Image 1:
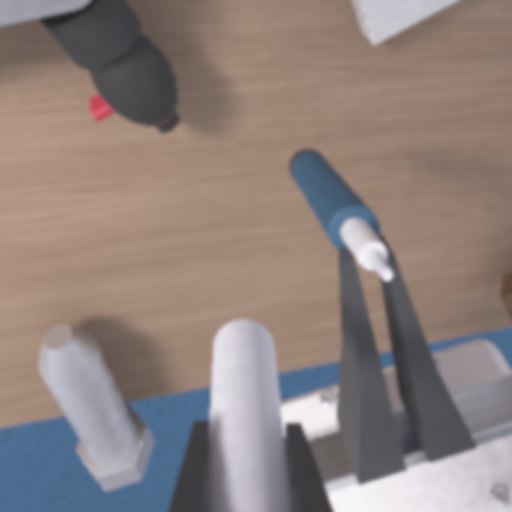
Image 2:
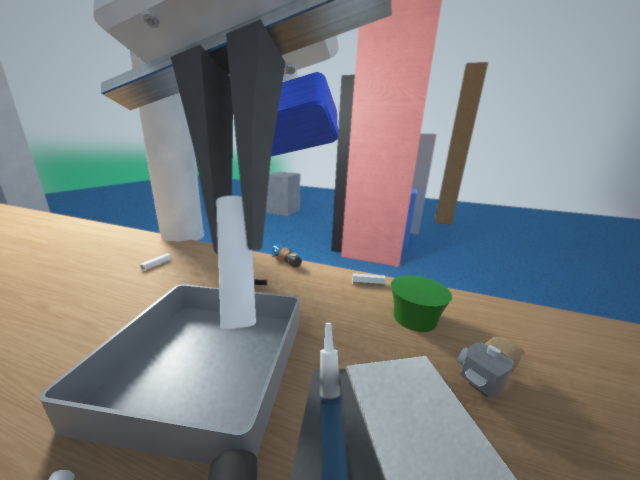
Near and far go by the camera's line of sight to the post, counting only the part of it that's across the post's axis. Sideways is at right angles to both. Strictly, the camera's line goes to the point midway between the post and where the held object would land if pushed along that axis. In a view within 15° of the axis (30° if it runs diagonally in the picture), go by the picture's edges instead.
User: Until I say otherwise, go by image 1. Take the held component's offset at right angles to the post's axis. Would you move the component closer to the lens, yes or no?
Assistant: Yes

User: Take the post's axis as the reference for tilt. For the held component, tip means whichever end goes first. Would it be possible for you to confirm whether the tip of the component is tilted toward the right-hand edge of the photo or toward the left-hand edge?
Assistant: It is tilted toward the right-hand edge.

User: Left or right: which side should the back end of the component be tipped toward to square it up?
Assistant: Right

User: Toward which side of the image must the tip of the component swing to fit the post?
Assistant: Left

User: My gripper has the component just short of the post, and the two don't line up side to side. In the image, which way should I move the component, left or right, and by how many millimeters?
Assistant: Right, 29 mm

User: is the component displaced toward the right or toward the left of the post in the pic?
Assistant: toward the left

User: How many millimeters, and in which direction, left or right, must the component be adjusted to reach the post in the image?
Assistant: 29 mm, right
